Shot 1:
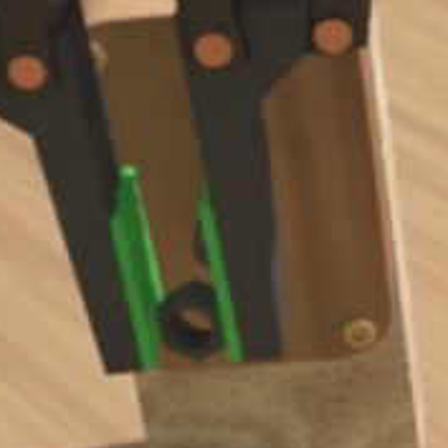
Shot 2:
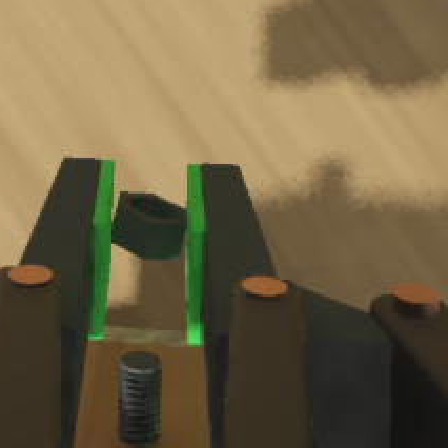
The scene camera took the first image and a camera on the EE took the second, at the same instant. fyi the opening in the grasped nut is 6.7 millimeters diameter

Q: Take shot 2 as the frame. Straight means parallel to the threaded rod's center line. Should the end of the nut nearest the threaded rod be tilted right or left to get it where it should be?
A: right
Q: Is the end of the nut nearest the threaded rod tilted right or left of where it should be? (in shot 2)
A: left
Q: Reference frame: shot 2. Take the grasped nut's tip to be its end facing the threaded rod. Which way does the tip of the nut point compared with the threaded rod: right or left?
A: Left
